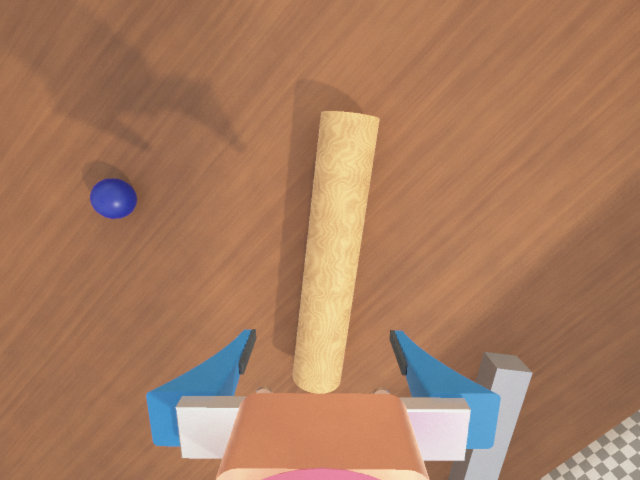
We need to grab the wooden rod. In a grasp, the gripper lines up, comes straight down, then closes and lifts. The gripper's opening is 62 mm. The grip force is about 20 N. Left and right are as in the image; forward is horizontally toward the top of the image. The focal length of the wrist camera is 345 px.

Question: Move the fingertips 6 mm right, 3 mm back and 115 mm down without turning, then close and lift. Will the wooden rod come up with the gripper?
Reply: Yes
